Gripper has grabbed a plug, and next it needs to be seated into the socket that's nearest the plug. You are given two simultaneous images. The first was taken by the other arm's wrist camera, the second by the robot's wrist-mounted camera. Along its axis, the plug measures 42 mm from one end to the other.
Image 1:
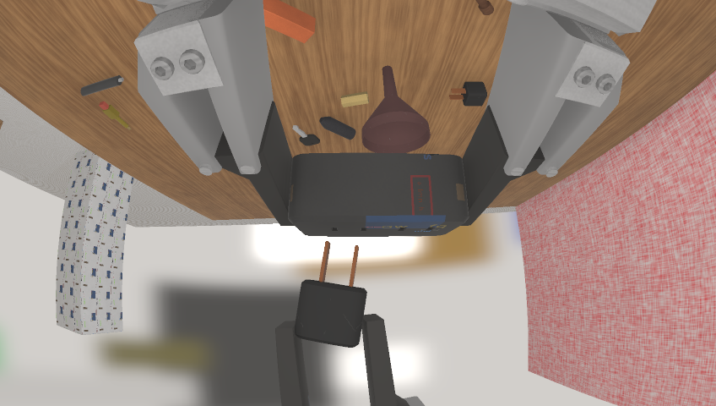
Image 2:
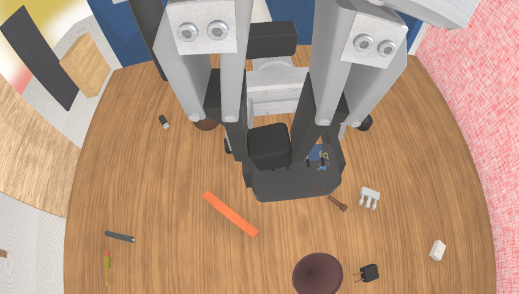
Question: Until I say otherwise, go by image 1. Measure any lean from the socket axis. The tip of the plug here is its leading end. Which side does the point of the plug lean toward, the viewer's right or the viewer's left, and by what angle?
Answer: The viewer's right, 8°

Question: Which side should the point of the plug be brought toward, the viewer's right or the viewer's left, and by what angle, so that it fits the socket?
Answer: The viewer's left, 8°

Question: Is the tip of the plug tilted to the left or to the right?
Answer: The tip is tilted to the right.

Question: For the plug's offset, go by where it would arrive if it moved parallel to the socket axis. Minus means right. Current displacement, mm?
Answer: 2.7 mm
